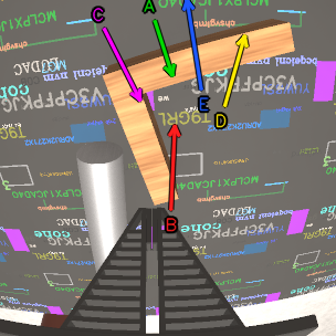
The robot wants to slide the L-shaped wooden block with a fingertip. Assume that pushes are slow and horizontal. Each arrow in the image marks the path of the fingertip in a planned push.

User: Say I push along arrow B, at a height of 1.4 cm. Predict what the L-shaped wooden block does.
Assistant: It slides along with almost no turn.

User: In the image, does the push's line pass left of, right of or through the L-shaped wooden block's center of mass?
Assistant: Through it

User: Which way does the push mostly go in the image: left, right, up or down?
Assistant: up

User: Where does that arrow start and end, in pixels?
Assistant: From (171, 209) to (174, 126)
